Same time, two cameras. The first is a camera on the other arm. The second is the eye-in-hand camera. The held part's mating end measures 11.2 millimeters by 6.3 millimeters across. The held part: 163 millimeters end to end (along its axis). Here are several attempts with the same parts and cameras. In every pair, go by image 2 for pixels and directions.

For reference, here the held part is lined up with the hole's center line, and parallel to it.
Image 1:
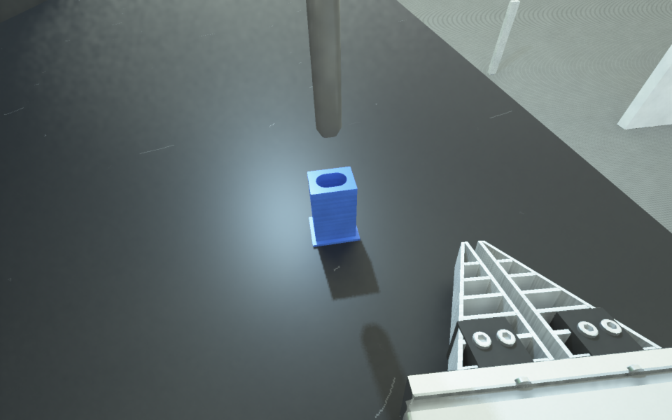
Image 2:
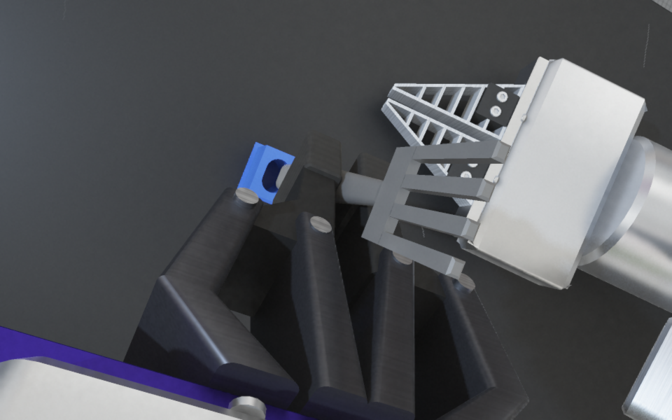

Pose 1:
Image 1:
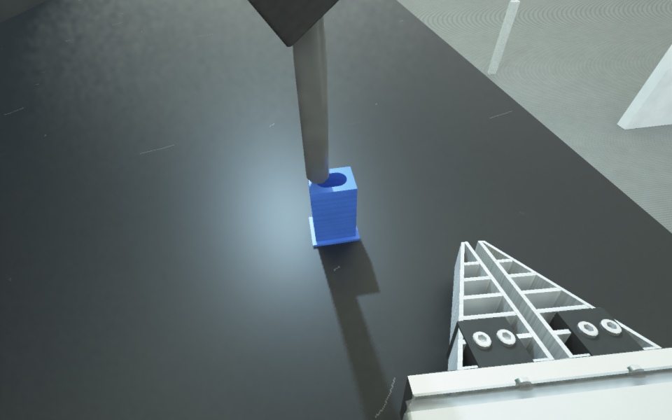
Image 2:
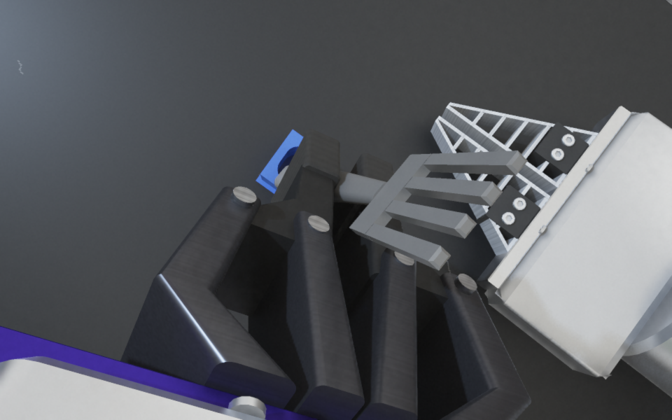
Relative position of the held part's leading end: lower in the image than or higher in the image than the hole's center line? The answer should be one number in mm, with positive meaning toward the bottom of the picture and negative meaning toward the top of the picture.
5.4

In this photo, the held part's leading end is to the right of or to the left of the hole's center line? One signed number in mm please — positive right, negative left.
-3.9

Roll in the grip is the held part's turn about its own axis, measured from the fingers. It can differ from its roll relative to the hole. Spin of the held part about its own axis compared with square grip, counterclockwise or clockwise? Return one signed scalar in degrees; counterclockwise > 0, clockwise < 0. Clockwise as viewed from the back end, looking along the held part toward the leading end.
-19

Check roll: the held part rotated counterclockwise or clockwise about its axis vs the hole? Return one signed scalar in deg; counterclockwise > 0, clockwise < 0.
-5
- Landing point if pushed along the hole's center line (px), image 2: (284, 177)

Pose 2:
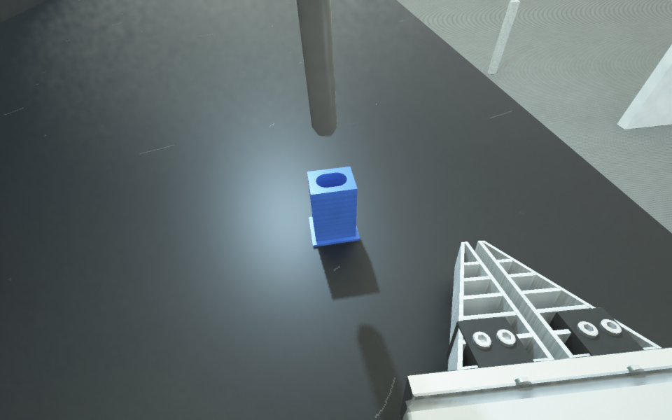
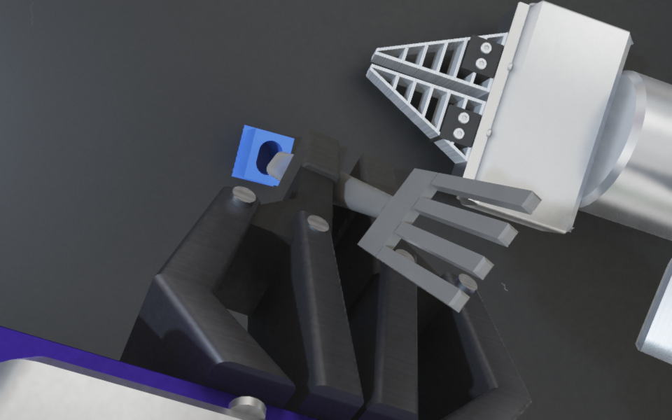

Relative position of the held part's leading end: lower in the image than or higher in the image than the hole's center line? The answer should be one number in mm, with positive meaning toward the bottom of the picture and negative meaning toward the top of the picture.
1.5

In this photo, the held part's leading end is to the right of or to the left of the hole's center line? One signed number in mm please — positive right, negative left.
-1.0

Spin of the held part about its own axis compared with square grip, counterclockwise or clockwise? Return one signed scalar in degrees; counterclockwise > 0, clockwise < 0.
-16

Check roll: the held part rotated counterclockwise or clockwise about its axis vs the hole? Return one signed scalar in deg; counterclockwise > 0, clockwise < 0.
-23
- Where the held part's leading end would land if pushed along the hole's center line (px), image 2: (267, 161)

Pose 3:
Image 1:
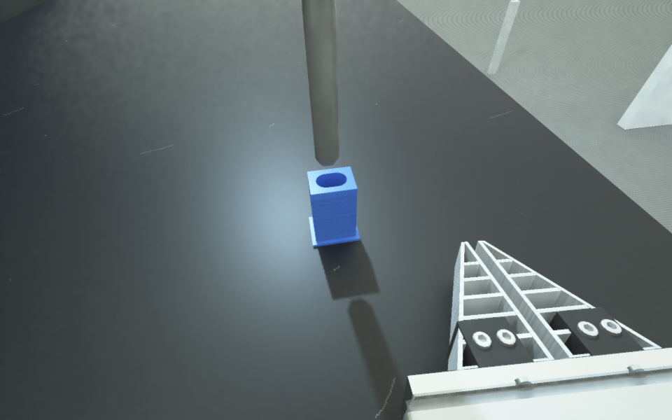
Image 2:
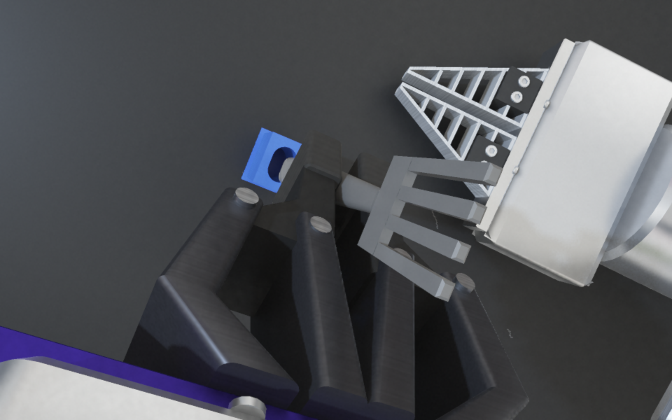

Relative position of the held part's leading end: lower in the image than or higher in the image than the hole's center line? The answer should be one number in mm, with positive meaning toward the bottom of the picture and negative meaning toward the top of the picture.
1.9

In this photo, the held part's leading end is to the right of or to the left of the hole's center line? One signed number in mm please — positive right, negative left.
0.4

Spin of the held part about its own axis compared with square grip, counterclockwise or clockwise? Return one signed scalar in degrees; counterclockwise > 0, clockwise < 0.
0

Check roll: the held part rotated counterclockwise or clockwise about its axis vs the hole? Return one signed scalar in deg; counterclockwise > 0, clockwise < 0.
0
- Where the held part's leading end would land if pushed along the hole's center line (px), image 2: (283, 169)

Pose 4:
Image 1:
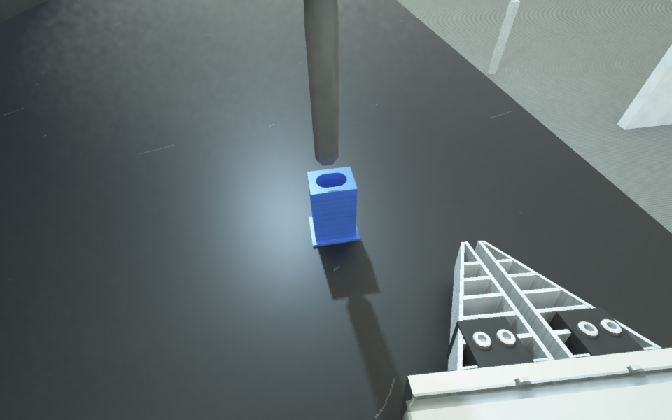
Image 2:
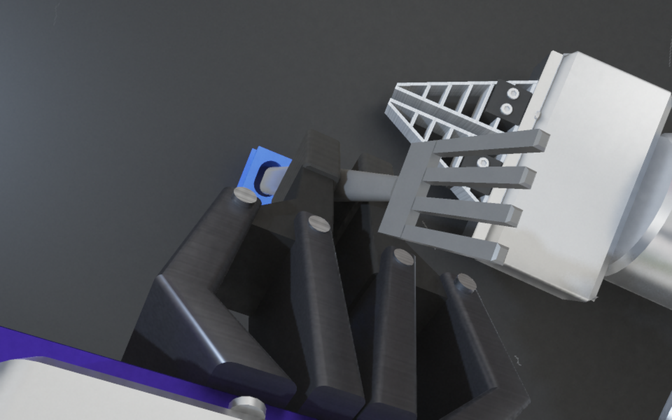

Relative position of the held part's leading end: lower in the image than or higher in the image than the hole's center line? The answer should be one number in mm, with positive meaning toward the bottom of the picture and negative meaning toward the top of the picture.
1.2

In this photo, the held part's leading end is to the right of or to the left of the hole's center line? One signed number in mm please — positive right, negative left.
-1.1

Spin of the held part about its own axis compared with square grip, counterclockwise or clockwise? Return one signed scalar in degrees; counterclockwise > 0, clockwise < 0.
0

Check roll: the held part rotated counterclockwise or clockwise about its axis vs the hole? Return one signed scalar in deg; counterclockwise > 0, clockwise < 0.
0
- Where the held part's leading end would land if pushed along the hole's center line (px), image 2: (266, 181)
